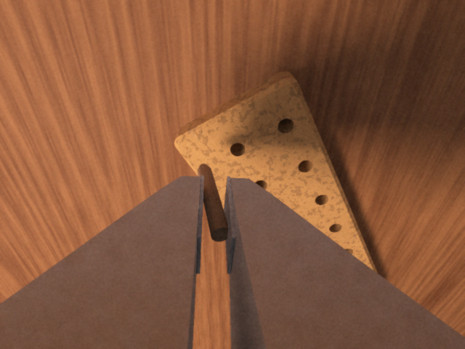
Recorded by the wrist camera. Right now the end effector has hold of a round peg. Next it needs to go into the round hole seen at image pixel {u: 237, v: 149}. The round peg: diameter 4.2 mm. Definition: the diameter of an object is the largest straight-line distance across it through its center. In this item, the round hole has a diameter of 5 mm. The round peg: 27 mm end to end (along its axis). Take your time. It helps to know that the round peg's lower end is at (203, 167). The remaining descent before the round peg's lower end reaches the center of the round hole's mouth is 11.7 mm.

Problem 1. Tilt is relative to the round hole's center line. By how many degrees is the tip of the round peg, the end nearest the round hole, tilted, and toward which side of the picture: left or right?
13° to the left
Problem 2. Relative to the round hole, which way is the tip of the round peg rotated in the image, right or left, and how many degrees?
Left, 13 degrees
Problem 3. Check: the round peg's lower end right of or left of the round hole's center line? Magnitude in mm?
10 mm left
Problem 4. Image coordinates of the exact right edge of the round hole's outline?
(245, 150)
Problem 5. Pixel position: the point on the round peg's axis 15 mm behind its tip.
(211, 199)
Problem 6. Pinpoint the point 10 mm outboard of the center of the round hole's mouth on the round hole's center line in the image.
(238, 166)
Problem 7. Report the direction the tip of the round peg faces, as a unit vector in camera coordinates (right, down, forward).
[-0.23, -0.55, 0.80]
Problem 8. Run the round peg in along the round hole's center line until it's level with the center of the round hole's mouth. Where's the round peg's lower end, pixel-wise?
(206, 147)
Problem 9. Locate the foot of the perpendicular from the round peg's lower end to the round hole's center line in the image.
(238, 169)
